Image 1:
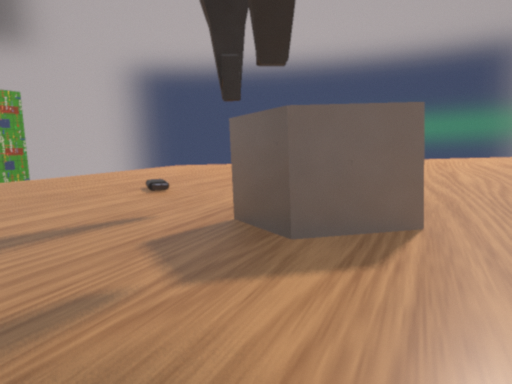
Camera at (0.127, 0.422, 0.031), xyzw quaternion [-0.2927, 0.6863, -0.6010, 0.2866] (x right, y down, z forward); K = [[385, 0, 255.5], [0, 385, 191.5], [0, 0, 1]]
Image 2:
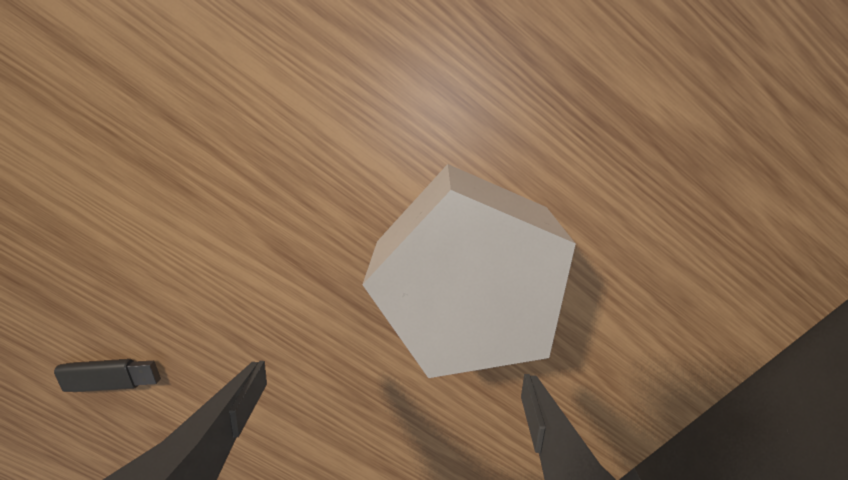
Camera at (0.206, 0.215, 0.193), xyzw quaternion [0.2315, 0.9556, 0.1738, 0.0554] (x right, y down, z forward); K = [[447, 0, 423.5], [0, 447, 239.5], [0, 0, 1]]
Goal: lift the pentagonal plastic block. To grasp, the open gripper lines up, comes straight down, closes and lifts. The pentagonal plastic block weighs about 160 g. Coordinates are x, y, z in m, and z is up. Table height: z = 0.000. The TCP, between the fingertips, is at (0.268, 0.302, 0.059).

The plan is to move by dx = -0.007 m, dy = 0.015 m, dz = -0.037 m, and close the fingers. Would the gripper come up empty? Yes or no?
Yes
